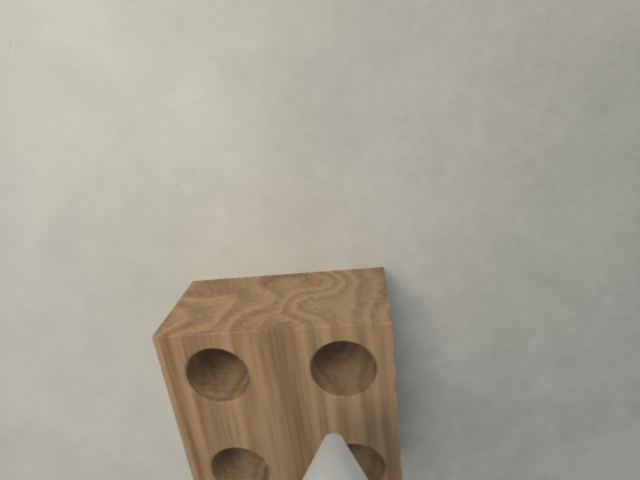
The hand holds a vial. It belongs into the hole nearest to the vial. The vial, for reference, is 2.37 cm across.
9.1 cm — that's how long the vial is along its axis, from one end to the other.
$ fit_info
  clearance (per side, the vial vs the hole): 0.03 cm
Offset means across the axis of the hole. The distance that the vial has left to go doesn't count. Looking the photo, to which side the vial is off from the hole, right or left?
Left
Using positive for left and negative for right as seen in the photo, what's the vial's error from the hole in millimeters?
+2.3 mm
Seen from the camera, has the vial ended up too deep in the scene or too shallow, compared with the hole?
Too deep
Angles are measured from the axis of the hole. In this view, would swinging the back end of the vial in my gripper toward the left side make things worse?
No
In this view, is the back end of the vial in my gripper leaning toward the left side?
No
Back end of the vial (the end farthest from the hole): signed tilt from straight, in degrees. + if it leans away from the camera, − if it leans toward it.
4°
